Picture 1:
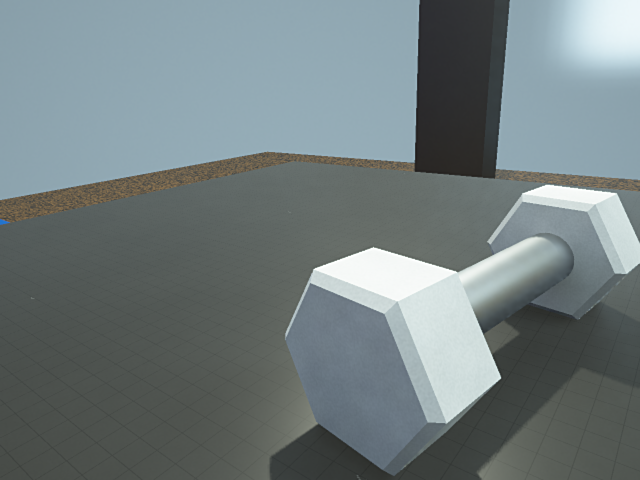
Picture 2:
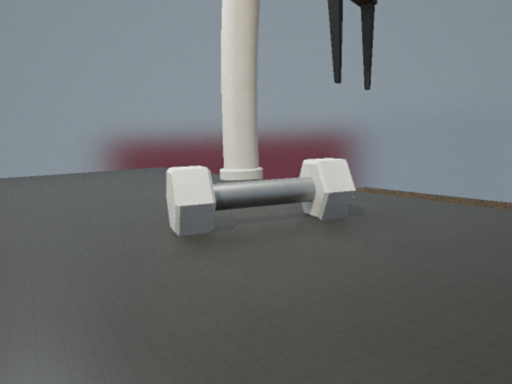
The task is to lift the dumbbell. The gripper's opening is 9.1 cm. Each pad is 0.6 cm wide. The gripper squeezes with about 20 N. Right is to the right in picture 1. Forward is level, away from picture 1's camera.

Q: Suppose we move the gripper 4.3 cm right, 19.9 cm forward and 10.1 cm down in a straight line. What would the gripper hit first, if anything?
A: The dumbbell
